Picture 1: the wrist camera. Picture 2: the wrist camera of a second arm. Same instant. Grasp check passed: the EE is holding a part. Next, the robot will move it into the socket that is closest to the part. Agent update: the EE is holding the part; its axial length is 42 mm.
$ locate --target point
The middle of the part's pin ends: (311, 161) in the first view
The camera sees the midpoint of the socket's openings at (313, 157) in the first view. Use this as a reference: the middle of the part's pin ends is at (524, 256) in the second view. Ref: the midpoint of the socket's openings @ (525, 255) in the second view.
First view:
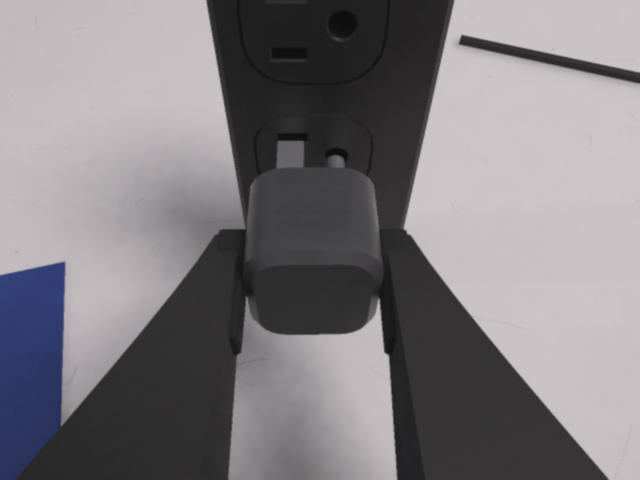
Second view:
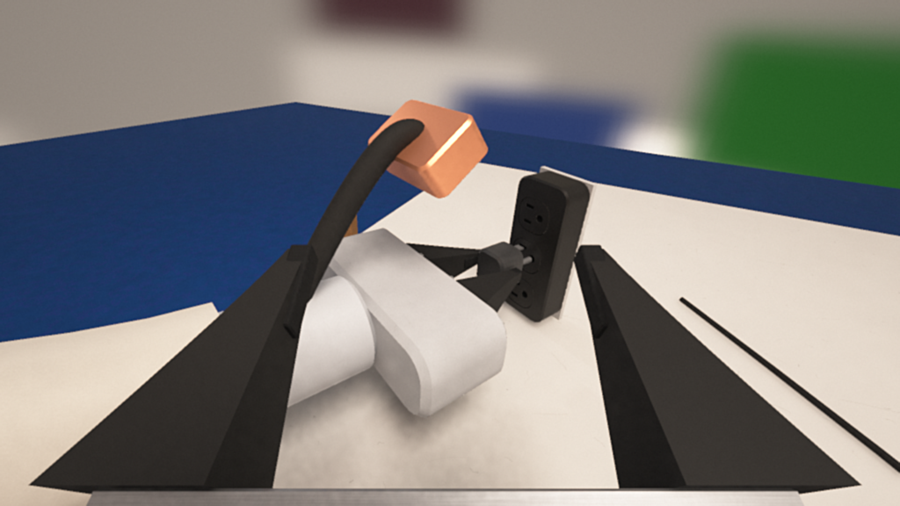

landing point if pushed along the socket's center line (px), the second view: (525, 255)
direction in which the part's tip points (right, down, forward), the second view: [0.78, -0.27, 0.56]
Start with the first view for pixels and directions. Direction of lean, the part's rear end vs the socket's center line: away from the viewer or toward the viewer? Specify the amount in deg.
0°
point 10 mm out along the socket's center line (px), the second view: (517, 259)
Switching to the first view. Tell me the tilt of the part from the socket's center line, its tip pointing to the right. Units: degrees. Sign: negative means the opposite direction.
0
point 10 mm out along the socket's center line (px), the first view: (313, 185)
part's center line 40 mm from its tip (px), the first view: (313, 295)
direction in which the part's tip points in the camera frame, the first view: [-0.01, -0.79, 0.61]
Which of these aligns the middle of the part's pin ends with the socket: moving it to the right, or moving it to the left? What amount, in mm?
0 mm
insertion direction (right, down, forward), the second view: [0.79, -0.26, 0.56]
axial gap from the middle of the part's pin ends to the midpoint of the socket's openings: 1 mm
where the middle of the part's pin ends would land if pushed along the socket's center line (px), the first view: (311, 157)
